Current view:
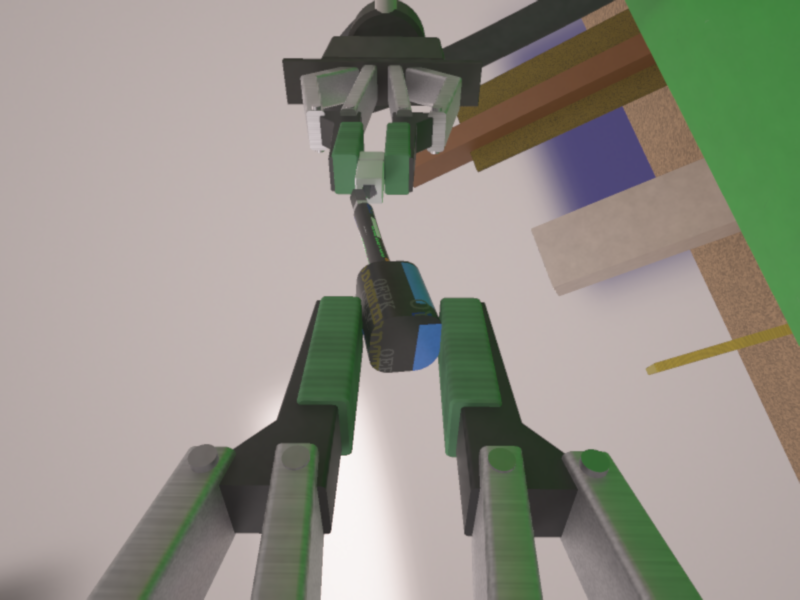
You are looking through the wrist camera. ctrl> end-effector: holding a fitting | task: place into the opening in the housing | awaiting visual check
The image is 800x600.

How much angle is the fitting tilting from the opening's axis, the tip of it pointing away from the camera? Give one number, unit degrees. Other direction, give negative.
3

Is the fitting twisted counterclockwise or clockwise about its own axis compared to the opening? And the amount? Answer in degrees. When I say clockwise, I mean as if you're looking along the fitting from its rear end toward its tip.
Clockwise, 5°

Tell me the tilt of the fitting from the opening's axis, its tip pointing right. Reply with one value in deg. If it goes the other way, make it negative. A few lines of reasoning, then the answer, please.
Tip at (357, 194)
50 mm back along its center line: (383, 274)
If it were straight, that would be at (344, 278)
The difference has a component of 38.1 px right
At about 3.62 px/mm, that's 38.1 / 3.62 = 10.5 mm
Its rear end leans asin(10.5 / 50) = 12° that way, so its tip points left
=> -12
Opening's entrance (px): (369, 191)
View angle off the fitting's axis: 27°
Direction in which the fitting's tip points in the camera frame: [-0.21, -0.60, 0.77]
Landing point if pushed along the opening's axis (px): (358, 190)
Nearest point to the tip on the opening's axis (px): (368, 195)
